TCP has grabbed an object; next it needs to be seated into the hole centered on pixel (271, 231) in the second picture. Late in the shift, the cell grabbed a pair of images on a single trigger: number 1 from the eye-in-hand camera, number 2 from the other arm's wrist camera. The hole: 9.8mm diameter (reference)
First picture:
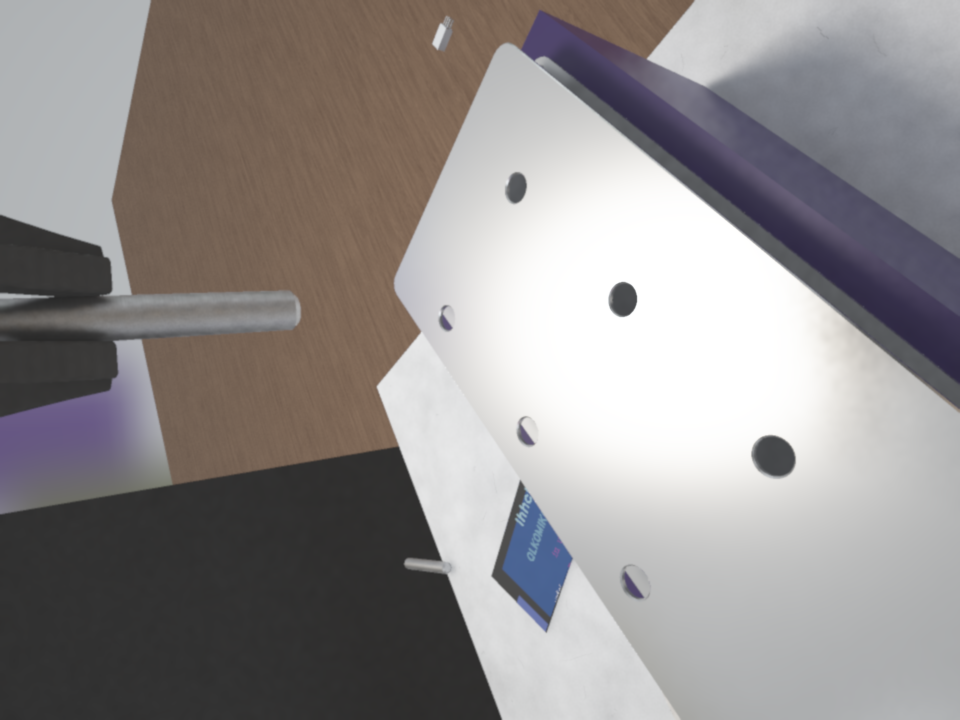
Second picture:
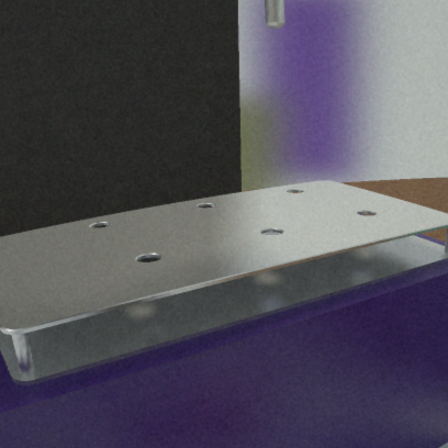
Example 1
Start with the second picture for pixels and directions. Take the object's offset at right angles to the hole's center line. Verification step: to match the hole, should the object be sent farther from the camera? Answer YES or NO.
NO
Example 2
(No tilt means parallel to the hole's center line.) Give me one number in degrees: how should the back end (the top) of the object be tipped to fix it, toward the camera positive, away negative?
+7.6°
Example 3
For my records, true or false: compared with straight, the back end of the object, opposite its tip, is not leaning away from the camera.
False
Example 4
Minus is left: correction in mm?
-1.9 mm
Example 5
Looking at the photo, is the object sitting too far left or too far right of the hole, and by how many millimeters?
Too far right, 1.9 mm
